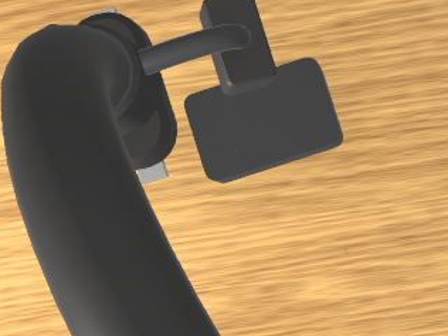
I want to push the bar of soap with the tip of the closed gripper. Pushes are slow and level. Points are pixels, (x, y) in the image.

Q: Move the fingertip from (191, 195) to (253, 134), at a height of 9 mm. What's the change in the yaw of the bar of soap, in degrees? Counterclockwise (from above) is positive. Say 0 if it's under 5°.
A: 0
